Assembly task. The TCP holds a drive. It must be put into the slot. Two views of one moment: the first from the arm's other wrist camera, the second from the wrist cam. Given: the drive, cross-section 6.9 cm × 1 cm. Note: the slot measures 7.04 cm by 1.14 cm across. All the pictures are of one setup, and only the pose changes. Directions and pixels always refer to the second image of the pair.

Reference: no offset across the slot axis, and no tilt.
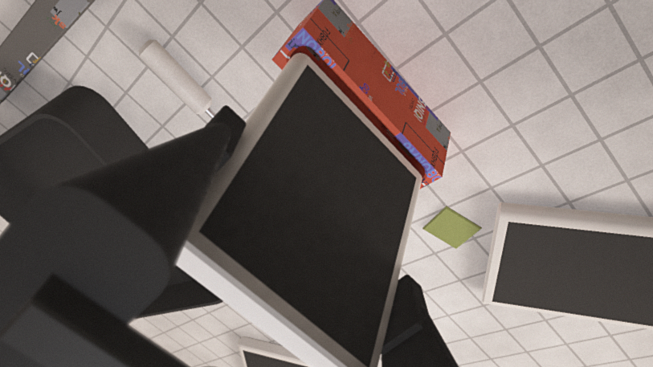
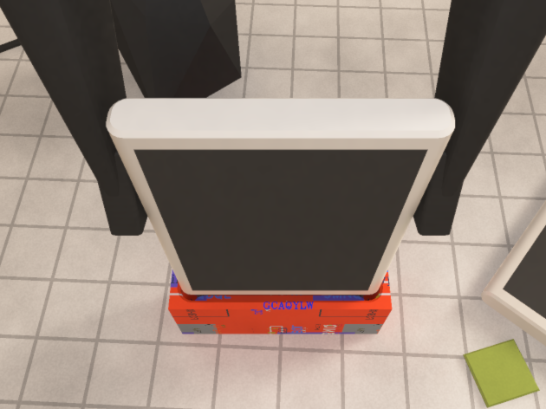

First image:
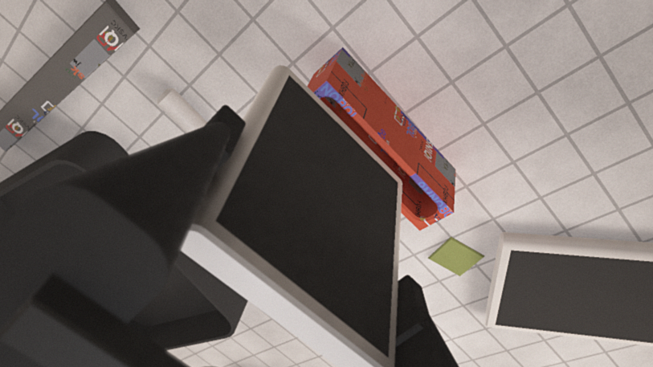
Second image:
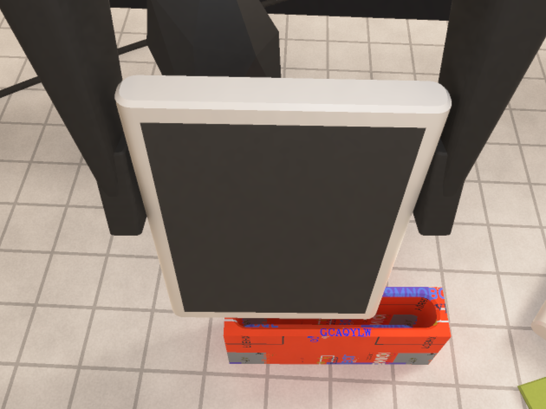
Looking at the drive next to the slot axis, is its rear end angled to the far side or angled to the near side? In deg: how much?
5 degrees to the far side
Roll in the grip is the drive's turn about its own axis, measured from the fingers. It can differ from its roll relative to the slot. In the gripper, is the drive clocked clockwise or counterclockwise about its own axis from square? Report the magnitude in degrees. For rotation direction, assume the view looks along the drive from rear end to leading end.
0 degrees
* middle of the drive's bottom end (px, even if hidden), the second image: [274, 306]
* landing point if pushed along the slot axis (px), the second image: [274, 311]
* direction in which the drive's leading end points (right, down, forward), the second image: [-0.03, 0.63, 0.77]
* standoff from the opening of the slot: 4.6 mm

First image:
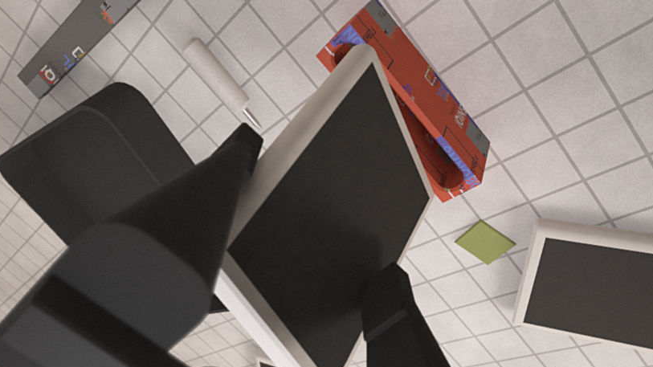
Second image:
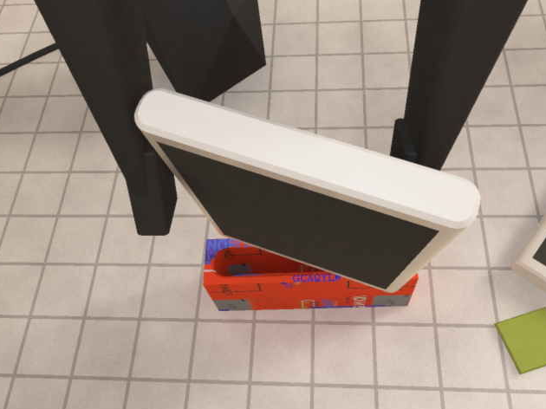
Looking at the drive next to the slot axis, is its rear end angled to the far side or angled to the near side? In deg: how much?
12 degrees to the near side
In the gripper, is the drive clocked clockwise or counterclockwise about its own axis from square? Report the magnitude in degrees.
20 degrees clockwise
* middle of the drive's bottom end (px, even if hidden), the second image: [307, 250]
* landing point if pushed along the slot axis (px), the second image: [308, 257]
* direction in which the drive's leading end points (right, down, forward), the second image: [0.07, 0.30, 0.95]
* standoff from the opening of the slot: 6.4 mm
